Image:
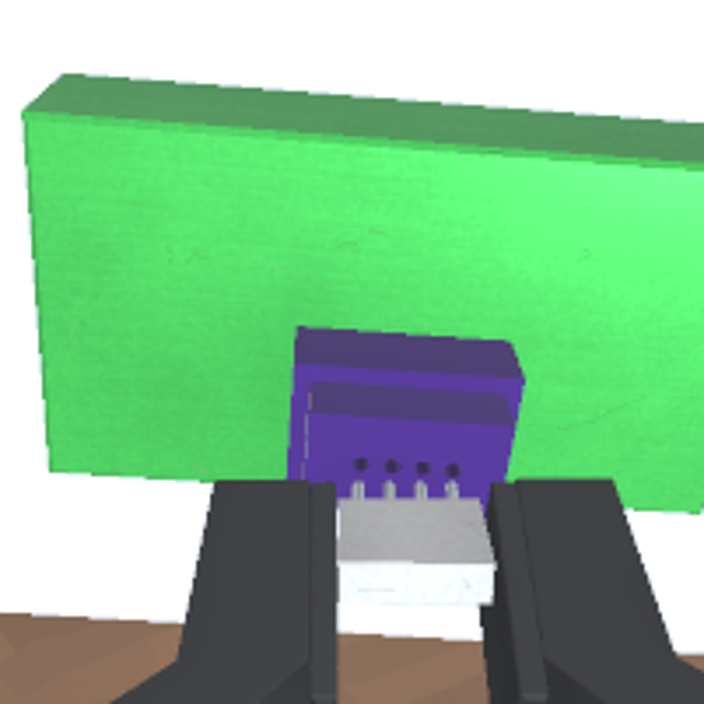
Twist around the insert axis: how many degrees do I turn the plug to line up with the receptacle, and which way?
5°, clockwise
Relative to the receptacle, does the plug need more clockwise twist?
Yes.
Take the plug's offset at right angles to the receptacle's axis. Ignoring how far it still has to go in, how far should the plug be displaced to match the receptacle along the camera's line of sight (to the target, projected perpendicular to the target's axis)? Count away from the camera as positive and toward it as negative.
-2.2 mm
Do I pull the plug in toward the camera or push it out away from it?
Pull it in toward the camera, 2.2 mm.
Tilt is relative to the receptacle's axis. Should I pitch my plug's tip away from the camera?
No.
